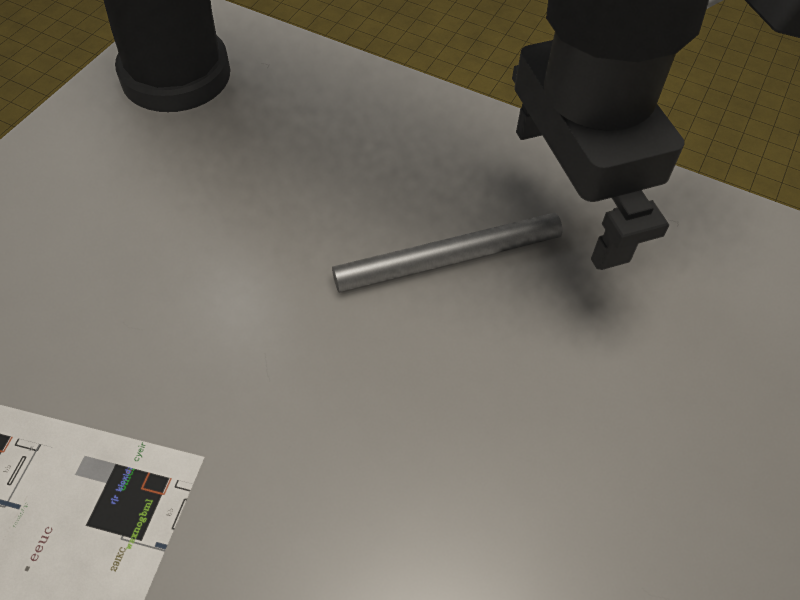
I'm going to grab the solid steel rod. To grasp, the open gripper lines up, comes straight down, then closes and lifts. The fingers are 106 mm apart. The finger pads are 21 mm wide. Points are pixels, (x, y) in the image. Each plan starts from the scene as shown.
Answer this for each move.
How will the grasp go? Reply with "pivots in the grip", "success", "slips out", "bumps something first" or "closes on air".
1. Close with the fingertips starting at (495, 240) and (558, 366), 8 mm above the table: bumps something first
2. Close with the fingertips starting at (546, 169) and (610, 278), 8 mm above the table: closes on air
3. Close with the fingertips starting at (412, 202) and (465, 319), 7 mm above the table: success
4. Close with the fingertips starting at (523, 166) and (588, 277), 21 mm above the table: closes on air
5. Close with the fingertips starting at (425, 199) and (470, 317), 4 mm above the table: success
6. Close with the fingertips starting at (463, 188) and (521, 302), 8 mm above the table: success
